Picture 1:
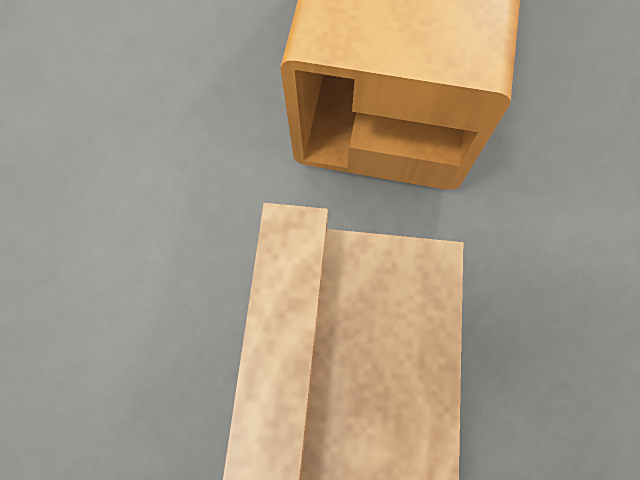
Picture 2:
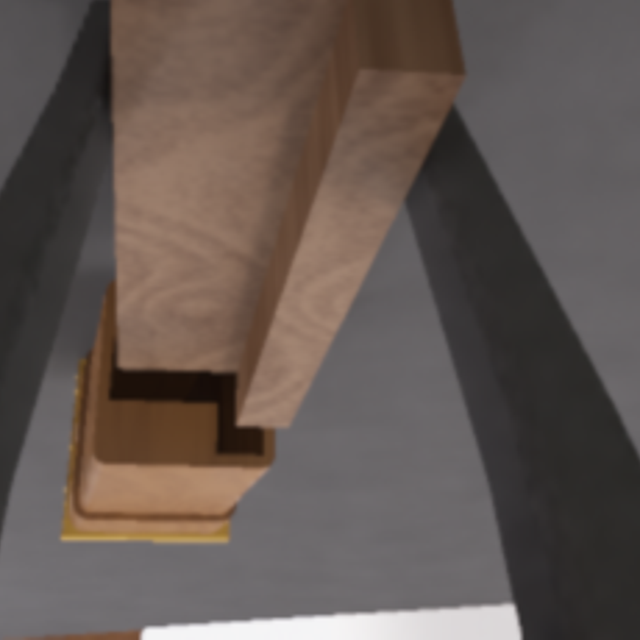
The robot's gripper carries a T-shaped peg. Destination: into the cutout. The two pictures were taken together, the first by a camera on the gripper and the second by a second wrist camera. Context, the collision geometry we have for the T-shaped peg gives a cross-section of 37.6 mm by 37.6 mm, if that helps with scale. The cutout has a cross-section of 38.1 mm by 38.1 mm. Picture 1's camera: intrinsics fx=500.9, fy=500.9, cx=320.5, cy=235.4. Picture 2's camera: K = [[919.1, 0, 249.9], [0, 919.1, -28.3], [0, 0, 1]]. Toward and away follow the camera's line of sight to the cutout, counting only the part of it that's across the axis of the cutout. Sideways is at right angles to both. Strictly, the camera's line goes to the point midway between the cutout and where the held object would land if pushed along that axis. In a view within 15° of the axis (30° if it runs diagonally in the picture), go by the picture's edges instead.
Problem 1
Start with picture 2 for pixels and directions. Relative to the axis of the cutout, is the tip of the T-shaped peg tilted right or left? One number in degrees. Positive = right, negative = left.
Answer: +5
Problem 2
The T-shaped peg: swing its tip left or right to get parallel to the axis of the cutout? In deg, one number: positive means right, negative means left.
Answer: -5
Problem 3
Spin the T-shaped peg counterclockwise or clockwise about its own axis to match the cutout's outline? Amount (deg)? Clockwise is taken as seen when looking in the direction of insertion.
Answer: counterclockwise, 1°
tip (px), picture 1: (362, 243)
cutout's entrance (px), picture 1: (382, 136)
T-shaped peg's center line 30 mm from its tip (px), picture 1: (350, 394)
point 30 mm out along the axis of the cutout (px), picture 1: (360, 263)
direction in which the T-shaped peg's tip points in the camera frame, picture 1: [0.10, -0.95, 0.30]
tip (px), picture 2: (204, 335)
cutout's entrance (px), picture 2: (187, 369)
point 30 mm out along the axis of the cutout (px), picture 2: (206, 329)
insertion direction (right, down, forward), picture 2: [-0.19, 0.62, 0.76]
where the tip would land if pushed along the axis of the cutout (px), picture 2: (188, 369)
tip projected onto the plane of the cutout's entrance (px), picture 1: (382, 135)
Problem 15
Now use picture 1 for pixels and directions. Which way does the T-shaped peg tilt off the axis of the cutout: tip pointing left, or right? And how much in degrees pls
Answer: left, 5°
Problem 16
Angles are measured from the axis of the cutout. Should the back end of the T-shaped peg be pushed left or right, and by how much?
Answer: Left, 5°
